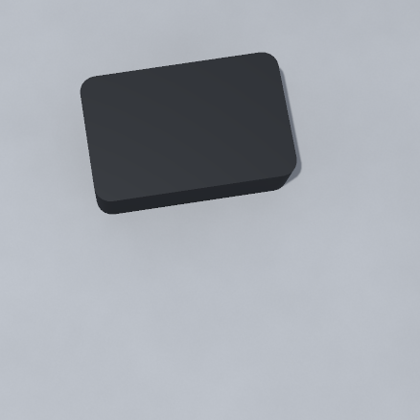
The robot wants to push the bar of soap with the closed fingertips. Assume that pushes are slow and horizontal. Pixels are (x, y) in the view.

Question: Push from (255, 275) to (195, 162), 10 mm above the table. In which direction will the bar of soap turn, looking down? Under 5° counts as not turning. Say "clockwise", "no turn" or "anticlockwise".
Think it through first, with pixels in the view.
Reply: In the view, it goes mostly up.
The center of mass is at (185, 134).
The push's line passes through the center of mass.
Pushing up, through the center of mass, slides it with almost no turn.
Answer: no turn
